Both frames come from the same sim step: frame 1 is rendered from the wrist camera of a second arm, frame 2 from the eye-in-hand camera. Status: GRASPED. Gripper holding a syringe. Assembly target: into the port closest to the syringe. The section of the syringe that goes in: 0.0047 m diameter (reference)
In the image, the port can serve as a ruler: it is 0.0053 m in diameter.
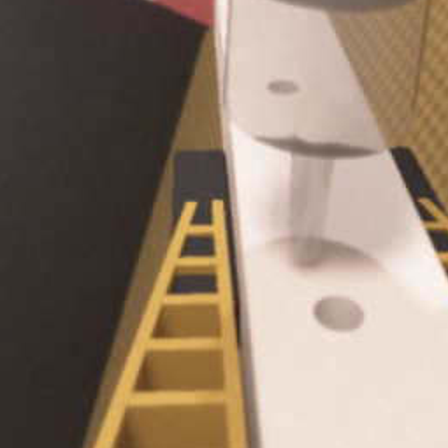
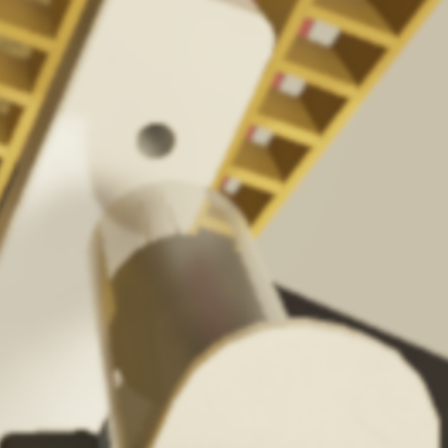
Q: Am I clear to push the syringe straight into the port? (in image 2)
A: Not yet. Tilt the syringe's tail end 3° to the far side, pivoting on its leading end. Move the syringe 3 mm right and 7 mm to the near side. Then slide it straight in.

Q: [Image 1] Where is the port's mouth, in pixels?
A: x=338, y=313

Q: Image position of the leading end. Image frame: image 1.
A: x=303, y=251

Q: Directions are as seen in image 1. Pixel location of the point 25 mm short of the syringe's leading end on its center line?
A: x=323, y=46

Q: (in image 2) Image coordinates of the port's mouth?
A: x=155, y=141

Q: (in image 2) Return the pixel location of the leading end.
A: x=154, y=204

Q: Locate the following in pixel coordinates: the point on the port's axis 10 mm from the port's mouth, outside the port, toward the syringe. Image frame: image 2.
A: x=165, y=169

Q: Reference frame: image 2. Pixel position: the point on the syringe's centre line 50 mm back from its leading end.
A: x=205, y=385

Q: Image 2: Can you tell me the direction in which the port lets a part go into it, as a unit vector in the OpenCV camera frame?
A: [-0.06, -0.32, 0.95]

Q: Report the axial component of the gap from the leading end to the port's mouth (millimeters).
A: 2 mm

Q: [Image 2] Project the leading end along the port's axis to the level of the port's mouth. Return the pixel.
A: x=152, y=198

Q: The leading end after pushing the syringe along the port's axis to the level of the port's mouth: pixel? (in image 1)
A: x=303, y=266
